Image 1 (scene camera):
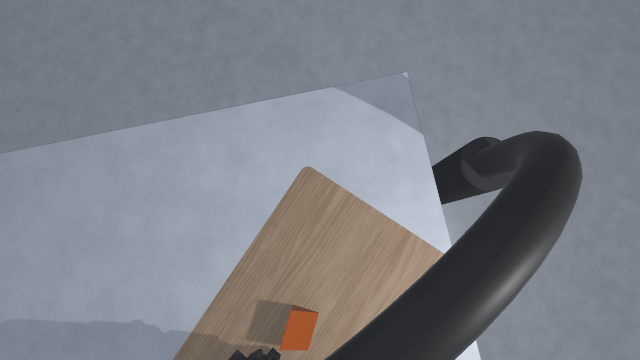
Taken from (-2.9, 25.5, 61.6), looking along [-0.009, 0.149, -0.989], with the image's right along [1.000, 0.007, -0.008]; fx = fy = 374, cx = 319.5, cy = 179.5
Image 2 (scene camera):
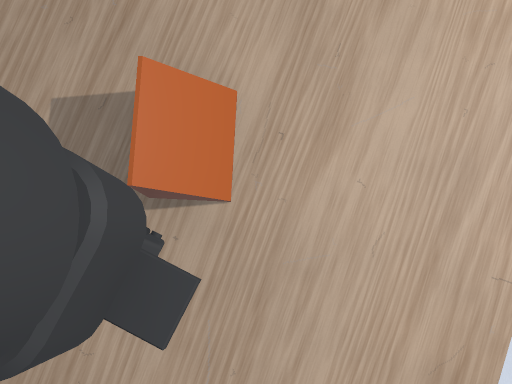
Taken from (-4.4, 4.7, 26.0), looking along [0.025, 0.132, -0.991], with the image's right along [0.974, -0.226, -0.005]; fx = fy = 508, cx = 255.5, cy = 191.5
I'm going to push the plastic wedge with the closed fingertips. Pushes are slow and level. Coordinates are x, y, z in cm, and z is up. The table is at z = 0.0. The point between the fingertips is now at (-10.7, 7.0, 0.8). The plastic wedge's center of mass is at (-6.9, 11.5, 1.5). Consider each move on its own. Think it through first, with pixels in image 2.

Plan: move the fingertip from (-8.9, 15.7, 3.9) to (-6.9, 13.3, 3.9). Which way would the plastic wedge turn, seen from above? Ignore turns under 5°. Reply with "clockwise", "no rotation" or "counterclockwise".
Center of mass: (177, 136)
Path: (108, 47) to (161, 87)
Looking along the push, its line passes 1.1 cm left of the center of mass.
Pushing on the left turns it clockwise.
Answer: clockwise

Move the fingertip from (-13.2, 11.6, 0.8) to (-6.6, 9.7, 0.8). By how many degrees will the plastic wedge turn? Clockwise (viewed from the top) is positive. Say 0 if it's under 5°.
Center of mass: (177, 136)
Path: (58, 166) to (192, 172)
Looking along the push, its line passes 1.6 cm right of the center of mass.
Pushing on the right turns it counterclockwise.
Answer: -60

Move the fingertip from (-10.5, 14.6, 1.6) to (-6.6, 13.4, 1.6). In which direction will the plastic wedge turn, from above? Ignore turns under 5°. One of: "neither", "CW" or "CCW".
Center of mass: (177, 136)
Path: (93, 94) to (176, 98)
Looking along the push, its line passes 1.9 cm left of the center of mass.
Pushing on the left turns it clockwise.
Answer: CW

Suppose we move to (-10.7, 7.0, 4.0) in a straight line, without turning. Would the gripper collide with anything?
Path of the gripper's tip: (123, 245) to (104, 243)
Height above the table: 0.8 cm to 4.0 cm
Nothing is in the way.
Answer: No

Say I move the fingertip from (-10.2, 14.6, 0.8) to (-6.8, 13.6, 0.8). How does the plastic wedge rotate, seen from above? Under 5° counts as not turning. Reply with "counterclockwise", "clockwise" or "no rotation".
Center of mass: (177, 136)
Path: (105, 98) to (174, 102)
Looking along the push, its line passes 2.0 cm left of the center of mass.
Pushing on the left turns it clockwise.
Answer: clockwise
